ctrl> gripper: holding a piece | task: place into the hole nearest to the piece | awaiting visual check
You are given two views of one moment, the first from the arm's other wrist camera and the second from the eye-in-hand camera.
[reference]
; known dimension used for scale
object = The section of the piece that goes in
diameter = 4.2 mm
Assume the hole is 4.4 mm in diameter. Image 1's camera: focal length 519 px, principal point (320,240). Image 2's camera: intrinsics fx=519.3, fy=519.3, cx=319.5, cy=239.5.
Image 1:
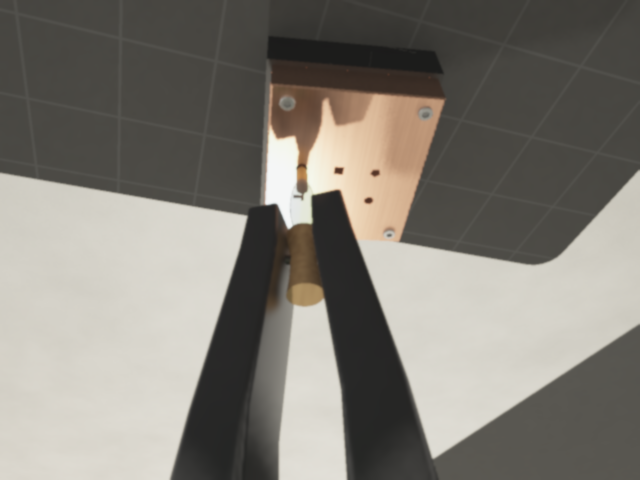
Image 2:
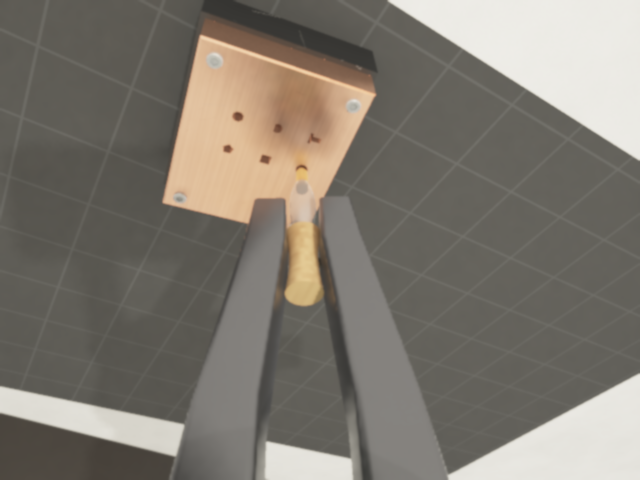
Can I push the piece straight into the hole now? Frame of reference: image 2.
Yes. It's lined up and straight, so push it straight in.
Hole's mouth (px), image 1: (301,168)
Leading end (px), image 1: (301,168)
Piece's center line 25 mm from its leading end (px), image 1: (303,218)
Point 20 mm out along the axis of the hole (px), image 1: (302,207)
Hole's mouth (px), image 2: (301,169)
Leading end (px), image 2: (301,170)
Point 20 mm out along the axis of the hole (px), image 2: (302,207)
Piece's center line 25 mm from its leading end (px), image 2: (302,218)
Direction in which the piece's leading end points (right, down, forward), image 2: [-0.04, -0.71, 0.70]
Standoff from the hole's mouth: 0.2 mm
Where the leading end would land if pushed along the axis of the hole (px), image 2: (301,169)
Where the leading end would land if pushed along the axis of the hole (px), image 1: (301,168)
